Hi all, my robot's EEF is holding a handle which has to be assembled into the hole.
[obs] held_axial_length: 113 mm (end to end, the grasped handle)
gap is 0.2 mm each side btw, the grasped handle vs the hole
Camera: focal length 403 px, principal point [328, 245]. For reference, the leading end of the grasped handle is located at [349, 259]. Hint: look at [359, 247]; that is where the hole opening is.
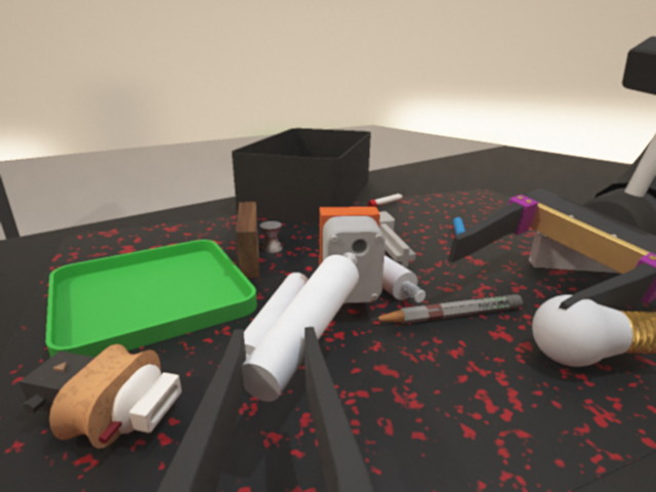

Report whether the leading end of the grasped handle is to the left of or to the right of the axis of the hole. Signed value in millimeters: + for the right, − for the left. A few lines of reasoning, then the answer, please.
Leading end at [349, 259], hole at [359, 247]
Gap along the axis ≈ 9.9 mm
Pushed straight in, it lands at [347, 252]
Its miss has a component of 13.4 px to the left
Scale that way ≈ 1.5 px/mm
Offset = 13.4 / 1.5 = 8.9 mm
So: -8.9
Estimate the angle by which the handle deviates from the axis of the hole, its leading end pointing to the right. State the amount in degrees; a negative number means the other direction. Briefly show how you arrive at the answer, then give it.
Leading end at [349, 259]
50 mm back along its center line: [319, 300]
If it were straight, that would be at [362, 299]
The difference has a component of 41.8 px to the left
At about 1.85 px/mm, that's 41.8 / 1.85 = 22.6 mm
Its tail end leans asin(22.6 / 50) = 27° that way, so its leading end points to the right
So: +27
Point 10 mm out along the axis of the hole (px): [362, 253]
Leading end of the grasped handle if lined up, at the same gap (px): [362, 253]
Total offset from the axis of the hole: 9.0 mm
